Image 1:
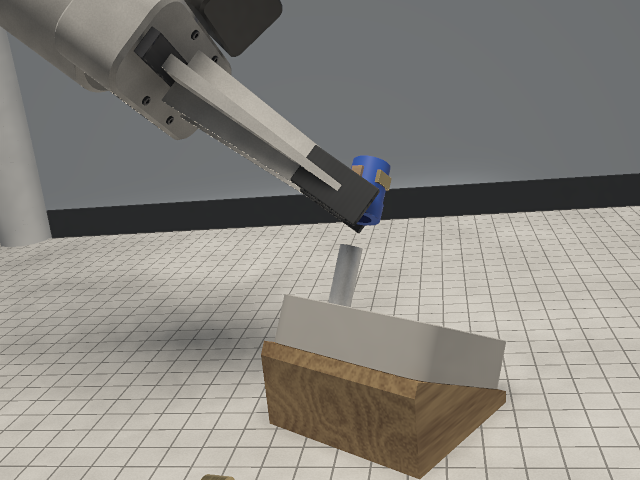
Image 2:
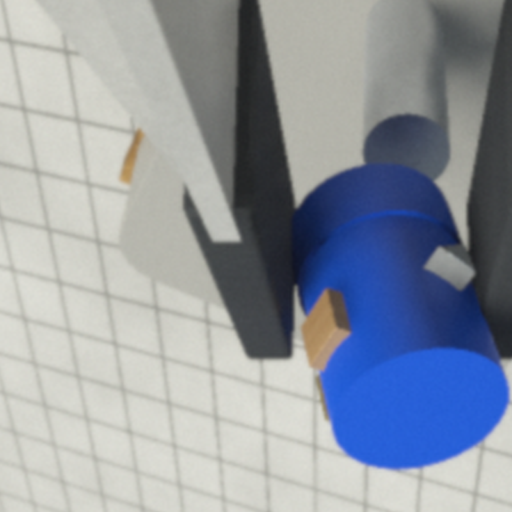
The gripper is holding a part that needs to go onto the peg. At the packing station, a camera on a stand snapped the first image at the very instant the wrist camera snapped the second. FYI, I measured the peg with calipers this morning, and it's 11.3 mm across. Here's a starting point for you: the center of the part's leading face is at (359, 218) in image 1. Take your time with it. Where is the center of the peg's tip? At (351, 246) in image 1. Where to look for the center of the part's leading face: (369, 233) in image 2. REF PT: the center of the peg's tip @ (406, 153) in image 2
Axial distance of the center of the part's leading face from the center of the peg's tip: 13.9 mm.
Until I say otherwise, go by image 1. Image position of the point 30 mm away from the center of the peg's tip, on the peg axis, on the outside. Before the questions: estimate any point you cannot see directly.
(363, 187)
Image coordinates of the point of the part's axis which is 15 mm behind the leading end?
(365, 189)
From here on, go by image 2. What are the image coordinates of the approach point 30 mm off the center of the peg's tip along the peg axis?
(410, 320)
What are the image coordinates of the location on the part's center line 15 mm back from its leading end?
(394, 320)
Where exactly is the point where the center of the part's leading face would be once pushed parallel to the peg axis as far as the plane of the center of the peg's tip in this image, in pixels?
(370, 163)
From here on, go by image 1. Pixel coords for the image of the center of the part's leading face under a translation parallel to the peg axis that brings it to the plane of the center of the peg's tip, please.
(353, 246)
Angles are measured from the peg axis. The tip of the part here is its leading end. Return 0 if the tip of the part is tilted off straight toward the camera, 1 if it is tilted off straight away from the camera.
0
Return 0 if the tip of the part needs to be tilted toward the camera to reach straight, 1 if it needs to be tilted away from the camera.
1
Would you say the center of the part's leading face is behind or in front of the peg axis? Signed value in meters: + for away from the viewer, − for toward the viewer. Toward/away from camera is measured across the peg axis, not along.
-0.0048
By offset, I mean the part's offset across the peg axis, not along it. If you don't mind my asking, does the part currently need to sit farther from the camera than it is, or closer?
farther
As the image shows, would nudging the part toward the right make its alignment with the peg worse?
Yes
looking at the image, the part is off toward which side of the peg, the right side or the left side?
the right side
